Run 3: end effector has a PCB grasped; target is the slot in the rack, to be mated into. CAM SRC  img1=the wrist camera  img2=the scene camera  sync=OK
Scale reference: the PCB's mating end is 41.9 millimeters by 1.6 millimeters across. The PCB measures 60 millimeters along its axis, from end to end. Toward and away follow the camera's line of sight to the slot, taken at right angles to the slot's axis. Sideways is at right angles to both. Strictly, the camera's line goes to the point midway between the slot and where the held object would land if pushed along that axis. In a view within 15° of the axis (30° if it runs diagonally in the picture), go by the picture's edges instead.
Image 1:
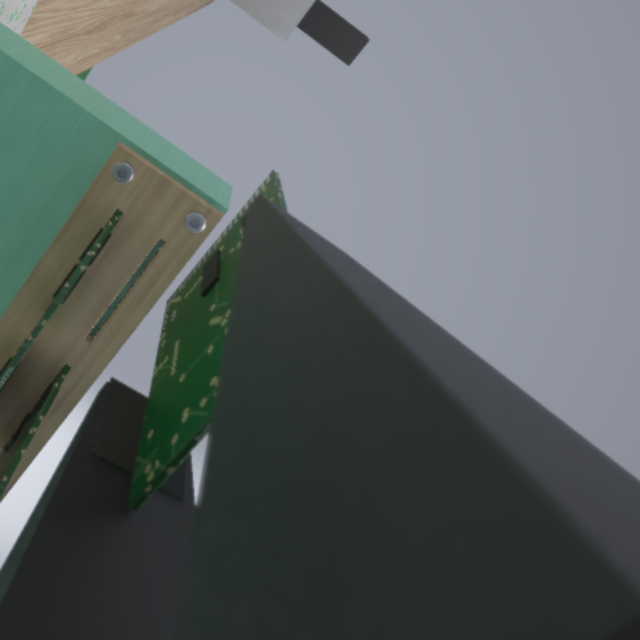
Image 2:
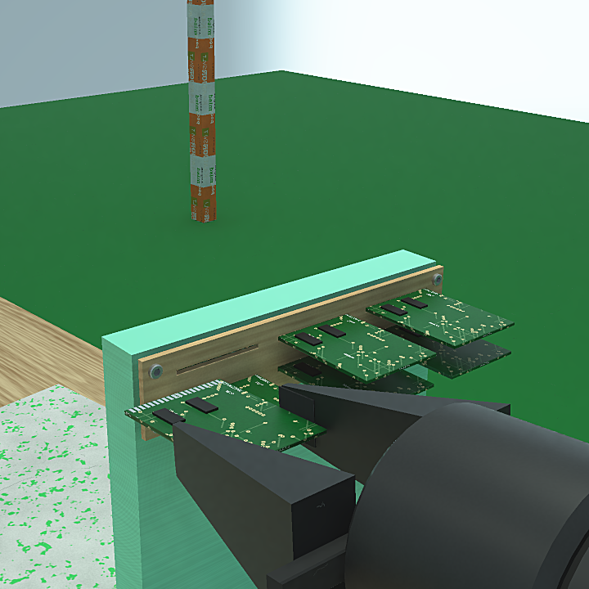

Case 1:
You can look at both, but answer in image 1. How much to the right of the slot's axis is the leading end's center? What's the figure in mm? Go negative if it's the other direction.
18.8
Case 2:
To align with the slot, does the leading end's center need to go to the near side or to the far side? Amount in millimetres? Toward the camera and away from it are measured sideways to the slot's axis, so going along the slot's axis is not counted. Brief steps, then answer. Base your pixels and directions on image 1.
Image 1: leading end at [220, 239], slot at [123, 292]
Image 2: leading end at [173, 396], slot at [218, 358]
Let g be the gap along the axis, d the offset away from image 1's camera, and s the offset to the right in image 1
s ≈ 18.8 mm
In image 1 it looks -20.4 mm out along the axis: 0.5 g + 0.86 d - 0.09 s = -20.4
In image 2 it looks 20.0 mm across the axis (down is positive): -0.81 d - 0.59 s = 20.0
Solving: g = 28.6 mm, d = -38.4 mm
So: 38.4 mm to the far side
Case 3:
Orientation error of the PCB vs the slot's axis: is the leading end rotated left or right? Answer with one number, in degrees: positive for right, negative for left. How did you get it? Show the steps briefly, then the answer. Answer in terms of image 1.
Leading end at [220, 239]
50 mm back along its center line: [215, 373]
If it were straight, that would be at [196, 360]
The difference has a component of 22.7 px right
At about 6.41 px/mm, that's 22.7 / 6.41 = 3.5 mm
Its tail end leans asin(3.5 / 50) = 4° that way, so its leading end points left
So: -4
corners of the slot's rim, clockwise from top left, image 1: [159, 238], [165, 242], [89, 342], [84, 339]
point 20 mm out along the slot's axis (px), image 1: [106, 326]
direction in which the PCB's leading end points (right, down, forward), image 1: [0.02, -0.35, 0.94]
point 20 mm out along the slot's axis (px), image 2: [248, 375]
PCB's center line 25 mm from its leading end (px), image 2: [213, 417]
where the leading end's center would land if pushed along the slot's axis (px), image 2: [131, 369]
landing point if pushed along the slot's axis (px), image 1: [228, 200]
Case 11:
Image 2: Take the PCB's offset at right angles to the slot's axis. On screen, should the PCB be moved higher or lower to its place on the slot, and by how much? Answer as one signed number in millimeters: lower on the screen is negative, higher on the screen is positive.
+21.4 mm
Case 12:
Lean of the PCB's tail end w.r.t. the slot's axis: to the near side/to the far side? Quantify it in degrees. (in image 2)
3 degrees to the near side
